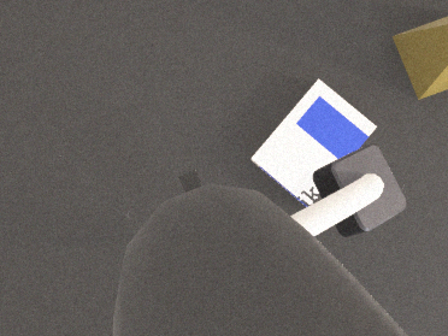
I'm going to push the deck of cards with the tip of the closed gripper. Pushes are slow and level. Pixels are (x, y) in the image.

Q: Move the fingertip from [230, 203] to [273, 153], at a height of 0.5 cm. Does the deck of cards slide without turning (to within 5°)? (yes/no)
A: no
